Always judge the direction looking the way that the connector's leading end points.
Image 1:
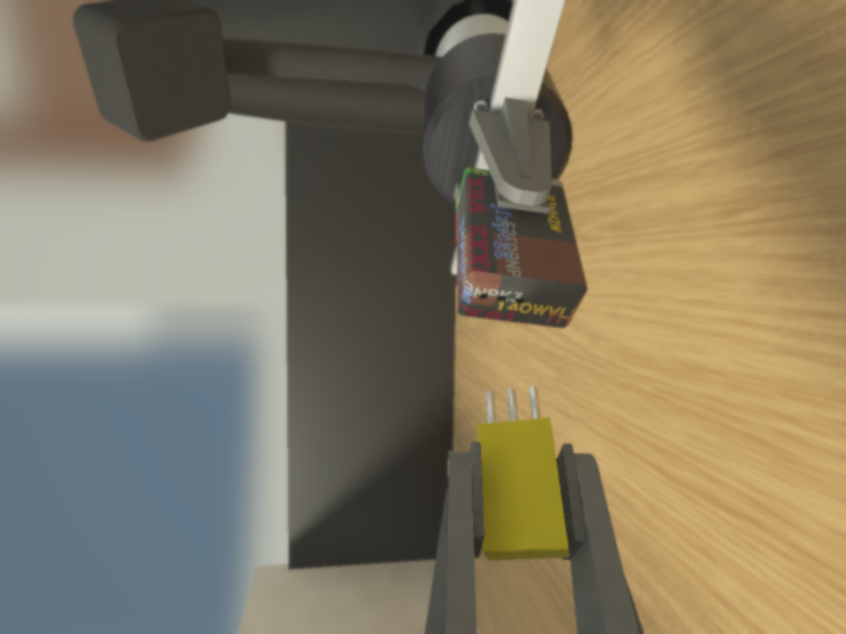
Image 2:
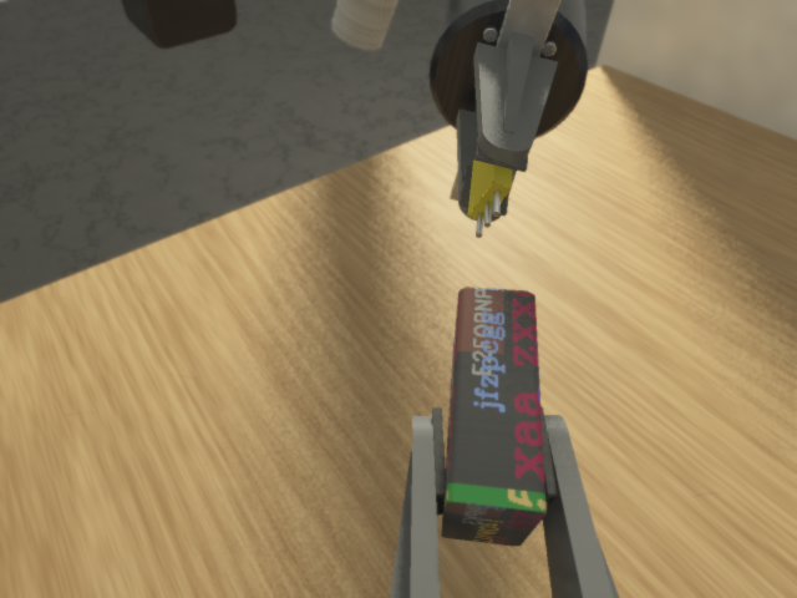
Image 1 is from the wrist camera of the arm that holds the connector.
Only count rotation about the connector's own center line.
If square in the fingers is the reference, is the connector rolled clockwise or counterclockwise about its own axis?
Counterclockwise
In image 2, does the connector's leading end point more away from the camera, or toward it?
Toward
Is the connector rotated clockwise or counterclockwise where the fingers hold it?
Counterclockwise
